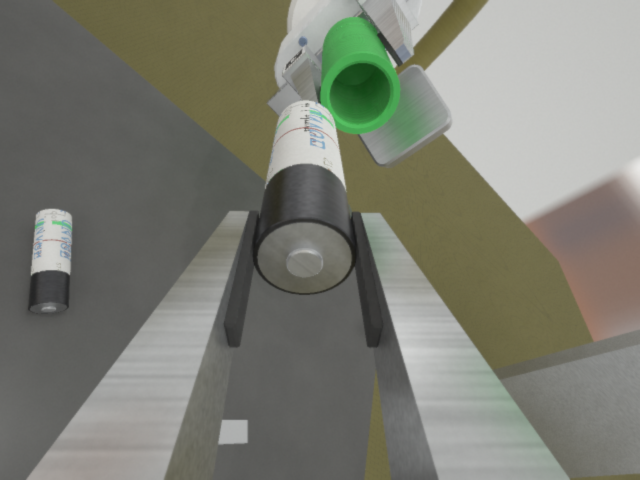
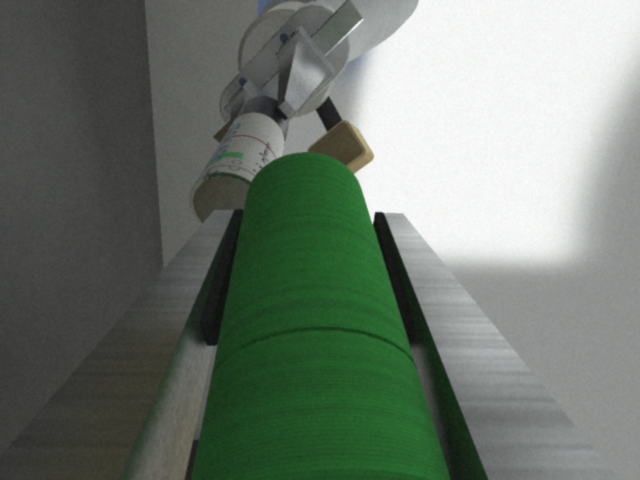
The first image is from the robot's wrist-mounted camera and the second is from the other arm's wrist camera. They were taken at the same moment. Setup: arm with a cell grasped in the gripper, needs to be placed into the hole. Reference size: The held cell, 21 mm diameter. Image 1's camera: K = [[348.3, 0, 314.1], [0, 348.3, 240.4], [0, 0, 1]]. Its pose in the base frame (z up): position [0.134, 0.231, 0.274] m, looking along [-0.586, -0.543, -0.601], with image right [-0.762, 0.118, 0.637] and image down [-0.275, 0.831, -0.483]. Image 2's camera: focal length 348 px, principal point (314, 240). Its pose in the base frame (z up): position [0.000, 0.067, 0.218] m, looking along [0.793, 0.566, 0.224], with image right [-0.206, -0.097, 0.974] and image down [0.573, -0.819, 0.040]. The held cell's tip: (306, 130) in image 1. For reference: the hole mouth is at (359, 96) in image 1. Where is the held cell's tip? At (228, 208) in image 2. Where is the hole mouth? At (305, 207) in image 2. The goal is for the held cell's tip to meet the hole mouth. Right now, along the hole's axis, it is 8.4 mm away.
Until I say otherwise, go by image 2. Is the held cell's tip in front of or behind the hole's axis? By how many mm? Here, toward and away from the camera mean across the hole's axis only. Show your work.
Image 2: leading end at (228, 208), hole at (305, 207)
Image 1: leading end at (306, 130), hole at (359, 96)
Let g be the gap along the axis, d the offset away from image 2's camera, and s the offset to the right in image 2
s ≈ -19.1 mm
In image 2 it looks 0.6 mm out along the axis: 0.55 g - 0.82 d - 0.17 s = 0.6
In image 1 it looks -20.8 mm across the axis (right is positive): -0.57 d + 0.82 s = -20.8
Solving: g = 8.6 mm, d = 9.0 mm
Final answer: 9.0 mm behind
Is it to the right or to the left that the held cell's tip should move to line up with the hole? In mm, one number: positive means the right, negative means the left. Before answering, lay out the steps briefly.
Leading end at (228, 208), hole at (305, 207)
Gap along the axis ≈ 8.4 mm
Pushed straight in, it lands at (223, 227)
Its miss has a component of 78.7 px to the left
Scale that way ≈ 4.11 px/mm
Offset = 78.7 / 4.11 = 19.1 mm
Final answer: 19.1
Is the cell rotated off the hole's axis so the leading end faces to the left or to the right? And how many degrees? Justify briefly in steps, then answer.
Leading end at (228, 208)
50 mm back along its center line: (257, 138)
If it were straight, that would be at (247, 135)
The difference has a component of 10.3 px to the right
At about 2.68 px/mm, that's 10.3 / 2.68 = 3.8 mm
Its back end leans asin(3.8 / 50) = 4° that way, so its leading end points to the left
Final answer: 4° left
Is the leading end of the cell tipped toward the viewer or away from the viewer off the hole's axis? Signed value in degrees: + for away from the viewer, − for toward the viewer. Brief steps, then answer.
Leading end at (228, 208)
50 mm back along its center line: (257, 138)
If it were straight, that would be at (247, 135)
The difference has a component of 1.0 px away from the viewer
At about 2.51 px/mm, that's 1.0 / 2.51 = 0.4 mm
Its back end leans asin(0.4 / 50) = 0° that way
Final answer: 0
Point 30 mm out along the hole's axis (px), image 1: (366, 133)
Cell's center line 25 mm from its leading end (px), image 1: (305, 161)
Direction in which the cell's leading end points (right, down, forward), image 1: [-0.01, -0.62, 0.78]
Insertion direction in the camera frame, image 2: [0.05, 0.63, -0.78]
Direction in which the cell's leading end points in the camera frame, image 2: [-0.02, 0.61, -0.79]
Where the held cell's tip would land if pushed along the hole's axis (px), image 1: (307, 120)
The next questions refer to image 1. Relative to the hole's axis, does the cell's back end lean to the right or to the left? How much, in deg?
3° right
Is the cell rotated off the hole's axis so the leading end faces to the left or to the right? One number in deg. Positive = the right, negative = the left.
-3
